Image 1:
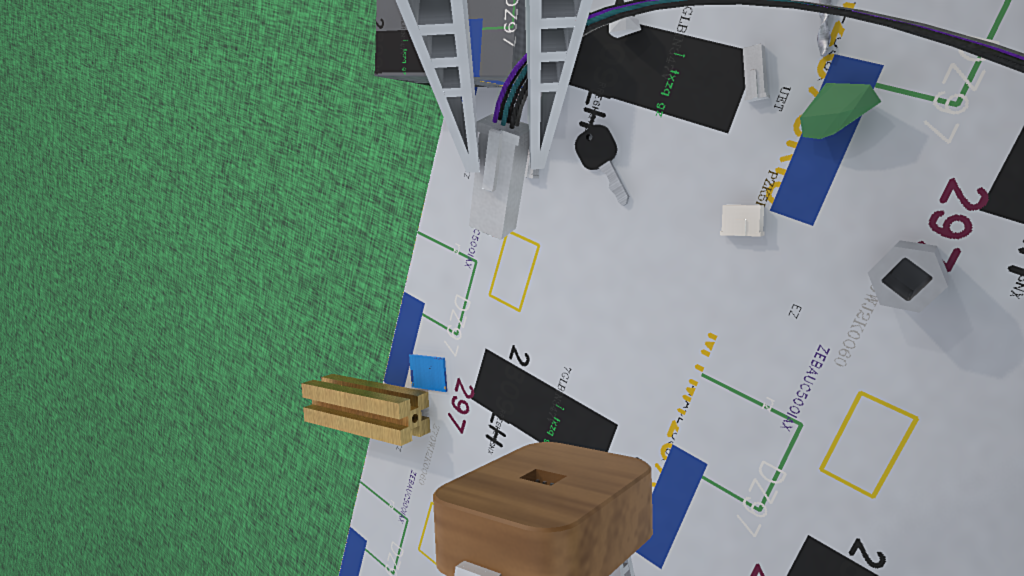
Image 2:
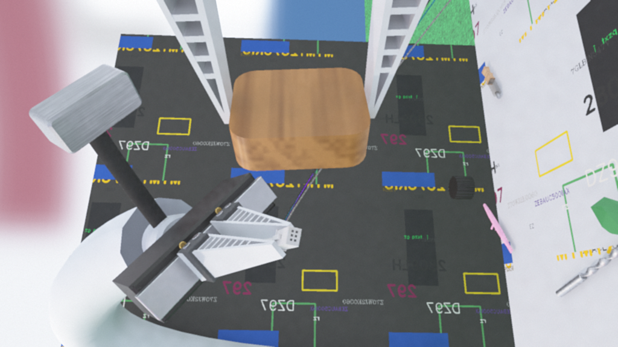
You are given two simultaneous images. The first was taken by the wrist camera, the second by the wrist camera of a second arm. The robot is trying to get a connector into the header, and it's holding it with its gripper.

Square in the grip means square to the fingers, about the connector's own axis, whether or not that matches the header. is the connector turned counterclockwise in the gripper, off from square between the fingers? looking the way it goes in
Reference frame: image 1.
no
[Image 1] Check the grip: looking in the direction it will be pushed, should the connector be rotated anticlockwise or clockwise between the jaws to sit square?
It should be rotated anticlockwise between the jaws.
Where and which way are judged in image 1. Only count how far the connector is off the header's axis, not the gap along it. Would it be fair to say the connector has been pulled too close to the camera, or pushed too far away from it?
pushed
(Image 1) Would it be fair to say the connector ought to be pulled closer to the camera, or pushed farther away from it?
pulled
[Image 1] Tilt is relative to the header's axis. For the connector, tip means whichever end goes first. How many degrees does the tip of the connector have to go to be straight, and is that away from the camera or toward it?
31°, toward the camera
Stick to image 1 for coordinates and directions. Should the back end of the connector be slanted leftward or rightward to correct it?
It should be slanted leftward.
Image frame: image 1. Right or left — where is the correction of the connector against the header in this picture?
Right
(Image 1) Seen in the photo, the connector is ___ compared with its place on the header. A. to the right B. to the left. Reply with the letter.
B
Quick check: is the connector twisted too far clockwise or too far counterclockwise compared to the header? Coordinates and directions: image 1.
counterclockwise
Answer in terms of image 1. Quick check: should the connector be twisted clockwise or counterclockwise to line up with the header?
clockwise
